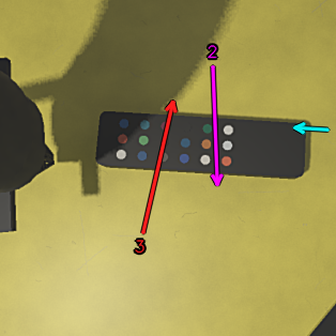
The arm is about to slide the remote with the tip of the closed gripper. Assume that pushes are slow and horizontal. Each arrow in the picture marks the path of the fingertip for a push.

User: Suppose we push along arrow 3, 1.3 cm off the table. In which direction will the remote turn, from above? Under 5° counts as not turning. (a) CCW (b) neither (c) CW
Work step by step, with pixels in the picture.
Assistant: The push goes from [143, 232] to [172, 102].
In the picture, it goes mostly up.
The center of mass is at [201, 145].
The push's line passes left of the center of mass.
Pushing up, left of the center of mass, turns it clockwise.
Answer: c
